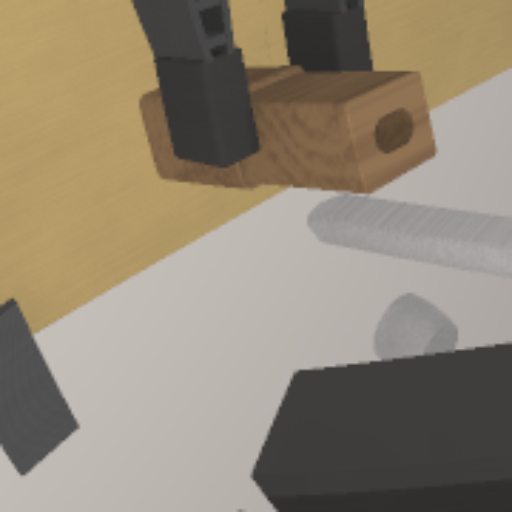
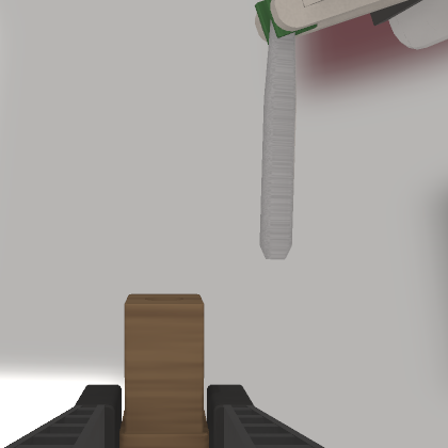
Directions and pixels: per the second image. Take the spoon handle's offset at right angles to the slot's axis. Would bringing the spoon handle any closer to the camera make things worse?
No
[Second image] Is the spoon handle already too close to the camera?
No
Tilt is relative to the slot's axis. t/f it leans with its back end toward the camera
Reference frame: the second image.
false
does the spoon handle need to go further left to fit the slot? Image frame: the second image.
yes
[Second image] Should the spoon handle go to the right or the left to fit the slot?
It should go to the left.
